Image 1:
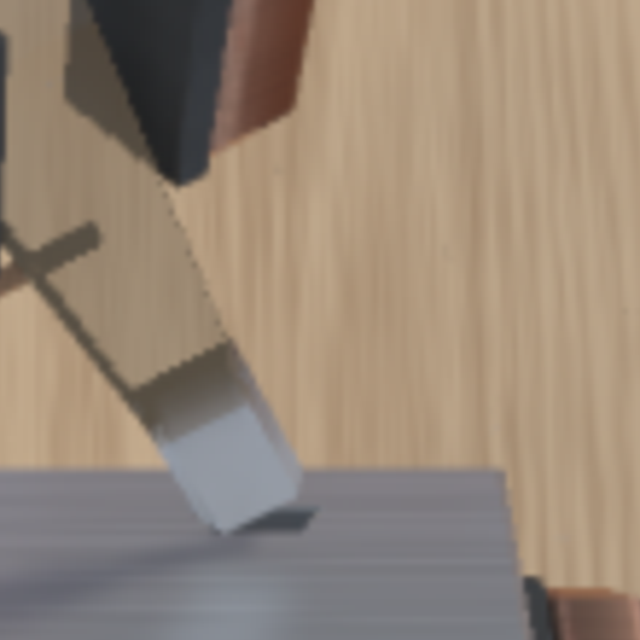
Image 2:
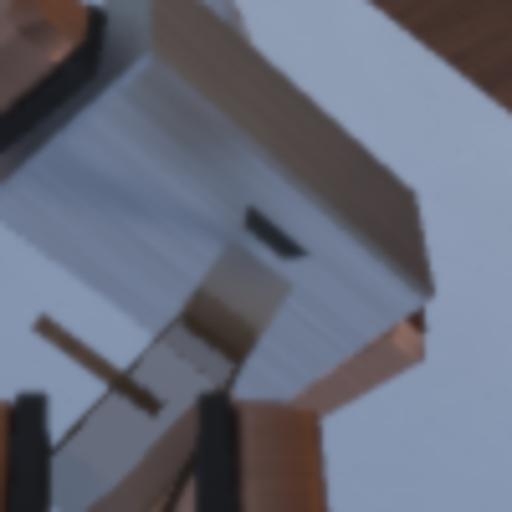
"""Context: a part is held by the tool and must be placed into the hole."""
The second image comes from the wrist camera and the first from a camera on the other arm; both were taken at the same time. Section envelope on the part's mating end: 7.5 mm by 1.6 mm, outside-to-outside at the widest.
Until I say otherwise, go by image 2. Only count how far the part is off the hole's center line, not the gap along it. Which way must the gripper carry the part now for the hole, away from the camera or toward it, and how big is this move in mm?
Toward the camera, 1.3 mm.
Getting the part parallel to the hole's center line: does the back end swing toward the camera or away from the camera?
away
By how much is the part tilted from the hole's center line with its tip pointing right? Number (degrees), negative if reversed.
20
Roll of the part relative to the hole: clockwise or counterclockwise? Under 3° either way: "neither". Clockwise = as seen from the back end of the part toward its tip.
counterclockwise
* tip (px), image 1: (258, 507)
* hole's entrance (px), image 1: (257, 519)
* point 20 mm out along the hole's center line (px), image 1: (261, 273)
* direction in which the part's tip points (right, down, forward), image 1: [0.35, 0.55, 0.76]
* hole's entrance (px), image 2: (272, 237)
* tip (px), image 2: (259, 267)
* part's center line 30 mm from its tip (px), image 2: (142, 436)
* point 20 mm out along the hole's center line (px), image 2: (282, 376)
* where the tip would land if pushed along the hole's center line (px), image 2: (258, 249)
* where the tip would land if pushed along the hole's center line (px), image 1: (257, 538)
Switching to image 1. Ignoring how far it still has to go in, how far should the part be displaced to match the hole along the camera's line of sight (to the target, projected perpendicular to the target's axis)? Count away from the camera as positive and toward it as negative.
+1.9 mm
